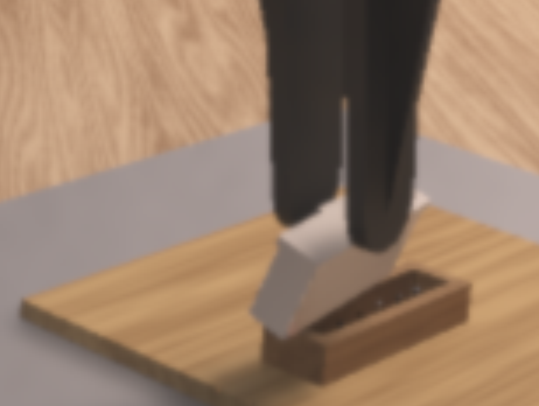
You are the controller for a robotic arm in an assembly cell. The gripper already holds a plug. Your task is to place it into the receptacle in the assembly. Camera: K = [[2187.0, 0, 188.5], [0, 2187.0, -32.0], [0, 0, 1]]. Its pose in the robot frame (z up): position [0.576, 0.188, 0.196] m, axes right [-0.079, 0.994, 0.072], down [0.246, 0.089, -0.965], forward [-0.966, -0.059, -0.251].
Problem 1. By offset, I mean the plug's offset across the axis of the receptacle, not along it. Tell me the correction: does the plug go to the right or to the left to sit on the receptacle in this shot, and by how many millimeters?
To the right, 9.2 millimeters
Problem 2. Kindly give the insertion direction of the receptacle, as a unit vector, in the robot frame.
[0.00, 0.00, -1.00]
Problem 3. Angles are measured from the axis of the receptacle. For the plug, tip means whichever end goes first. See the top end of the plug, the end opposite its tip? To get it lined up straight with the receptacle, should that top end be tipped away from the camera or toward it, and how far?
Away from the camera, 11 degrees.
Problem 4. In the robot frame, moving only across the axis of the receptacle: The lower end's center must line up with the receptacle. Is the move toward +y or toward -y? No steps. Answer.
+y
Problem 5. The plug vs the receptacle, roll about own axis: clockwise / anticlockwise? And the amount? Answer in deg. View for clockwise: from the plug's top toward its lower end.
8° anticlockwise
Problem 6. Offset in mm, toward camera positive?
5.6 mm
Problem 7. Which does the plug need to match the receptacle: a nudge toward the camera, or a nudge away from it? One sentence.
It needs a nudge away from the camera.
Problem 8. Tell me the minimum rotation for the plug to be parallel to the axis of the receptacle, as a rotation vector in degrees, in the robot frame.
[17, -11, 0]
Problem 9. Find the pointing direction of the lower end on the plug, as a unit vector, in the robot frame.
[-0.19, -0.29, -0.94]
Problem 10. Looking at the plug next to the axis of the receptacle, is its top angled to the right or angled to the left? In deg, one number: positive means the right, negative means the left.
+17
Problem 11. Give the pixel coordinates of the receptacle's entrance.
x=371, y=300
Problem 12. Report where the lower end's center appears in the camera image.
x=321, y=293
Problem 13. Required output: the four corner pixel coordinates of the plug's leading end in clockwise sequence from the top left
x=246, y=313, x=356, y=248, x=391, y=274, x=282, y=341
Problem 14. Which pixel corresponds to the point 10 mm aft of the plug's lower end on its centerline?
x=341, y=251
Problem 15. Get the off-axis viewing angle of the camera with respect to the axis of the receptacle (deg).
67
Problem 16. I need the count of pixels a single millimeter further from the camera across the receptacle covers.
2.1
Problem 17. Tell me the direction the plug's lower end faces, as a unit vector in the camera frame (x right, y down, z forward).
[-0.34, 0.83, 0.44]
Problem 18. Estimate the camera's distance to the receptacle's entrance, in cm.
41.4 cm
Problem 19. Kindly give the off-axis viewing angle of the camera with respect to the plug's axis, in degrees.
58
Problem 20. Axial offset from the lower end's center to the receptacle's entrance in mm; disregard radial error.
2.7 mm
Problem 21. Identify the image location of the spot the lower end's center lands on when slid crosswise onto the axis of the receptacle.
x=372, y=287
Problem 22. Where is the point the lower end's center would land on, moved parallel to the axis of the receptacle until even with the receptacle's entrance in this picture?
x=320, y=307
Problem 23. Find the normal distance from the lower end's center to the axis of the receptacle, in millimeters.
10.8
